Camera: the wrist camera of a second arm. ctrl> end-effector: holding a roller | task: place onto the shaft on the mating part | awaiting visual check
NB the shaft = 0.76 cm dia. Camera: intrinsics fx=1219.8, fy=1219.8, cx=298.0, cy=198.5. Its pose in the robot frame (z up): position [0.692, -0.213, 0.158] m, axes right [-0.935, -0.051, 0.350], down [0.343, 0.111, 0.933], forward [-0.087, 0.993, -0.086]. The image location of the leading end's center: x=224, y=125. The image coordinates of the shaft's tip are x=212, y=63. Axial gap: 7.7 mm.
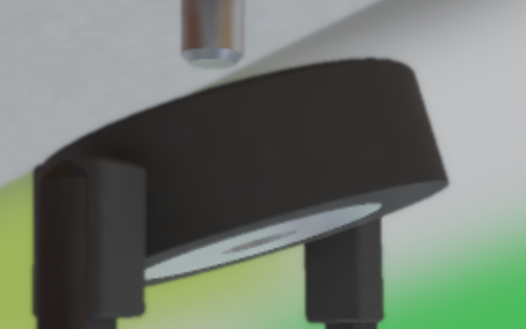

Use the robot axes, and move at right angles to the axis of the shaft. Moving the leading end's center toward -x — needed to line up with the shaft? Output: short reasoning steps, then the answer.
Move to the right ≈ -1.4 mm, along [-0.94, 0.02, 0.35]
Move further from the camera ≈ 1.7 mm, along [0.01, 1.00, -0.01]
x: -1.4 × -0.94 + 1.7 × 0.01 = 1.3 mm
Answer: no
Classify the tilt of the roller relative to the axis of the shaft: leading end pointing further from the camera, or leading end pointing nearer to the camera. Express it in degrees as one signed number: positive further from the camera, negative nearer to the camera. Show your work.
If it were straight, the roller would be seen about 80° from end-on
It's seen about 79° from end-on
Its tail end leans 80 - 79 = 1° nearer to the camera, so its leading end points further from the camera
Answer: 1
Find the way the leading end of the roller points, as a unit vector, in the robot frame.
[-0.07, 0.02, -1.00]
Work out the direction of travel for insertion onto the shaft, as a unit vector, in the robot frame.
[-0.35, 0.00, -0.94]
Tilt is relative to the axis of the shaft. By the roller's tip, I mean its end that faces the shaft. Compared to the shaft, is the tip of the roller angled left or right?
Left.
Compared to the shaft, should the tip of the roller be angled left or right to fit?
Right.
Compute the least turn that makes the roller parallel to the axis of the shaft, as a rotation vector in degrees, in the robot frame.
[-1, 17, 0]
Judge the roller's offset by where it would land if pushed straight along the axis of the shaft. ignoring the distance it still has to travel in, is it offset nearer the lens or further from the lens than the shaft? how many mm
nearer the lens, 1.7 mm
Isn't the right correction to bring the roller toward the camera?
No
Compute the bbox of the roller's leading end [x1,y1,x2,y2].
[31, 54, 412, 186]
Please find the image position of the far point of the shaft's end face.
x=212, y=69
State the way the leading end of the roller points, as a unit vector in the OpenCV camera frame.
[-0.29, -0.95, 0.11]
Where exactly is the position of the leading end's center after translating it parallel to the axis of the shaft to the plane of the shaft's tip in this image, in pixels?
x=224, y=60
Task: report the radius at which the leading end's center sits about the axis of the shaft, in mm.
2.2 mm
